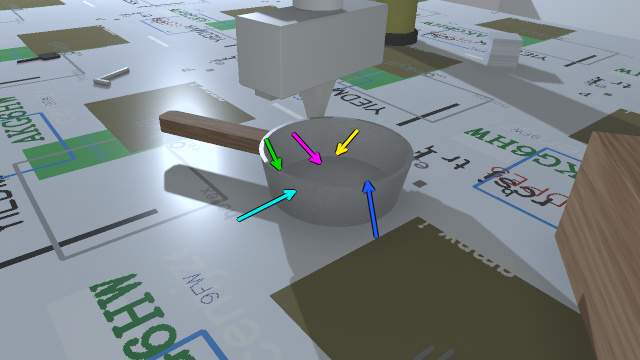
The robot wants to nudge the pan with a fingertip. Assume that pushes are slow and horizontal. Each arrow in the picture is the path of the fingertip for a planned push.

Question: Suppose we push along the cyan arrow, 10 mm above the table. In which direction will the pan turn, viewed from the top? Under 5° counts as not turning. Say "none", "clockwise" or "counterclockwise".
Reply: none
